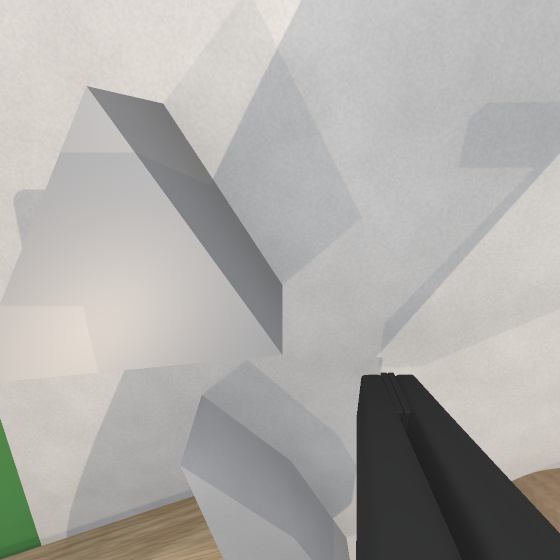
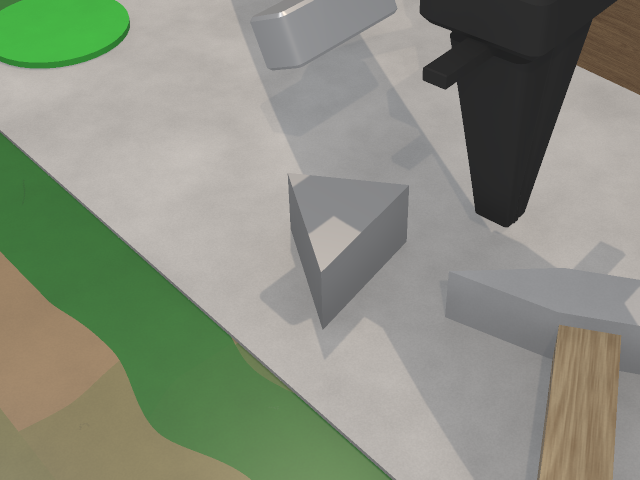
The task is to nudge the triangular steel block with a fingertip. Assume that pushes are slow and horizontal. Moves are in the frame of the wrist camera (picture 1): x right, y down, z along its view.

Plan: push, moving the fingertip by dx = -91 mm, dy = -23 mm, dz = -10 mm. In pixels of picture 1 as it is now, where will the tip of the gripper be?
(46, 319)

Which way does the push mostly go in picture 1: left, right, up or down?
left

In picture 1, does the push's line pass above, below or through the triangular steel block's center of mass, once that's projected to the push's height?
Below it

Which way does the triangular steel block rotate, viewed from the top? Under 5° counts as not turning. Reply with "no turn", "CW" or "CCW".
CW
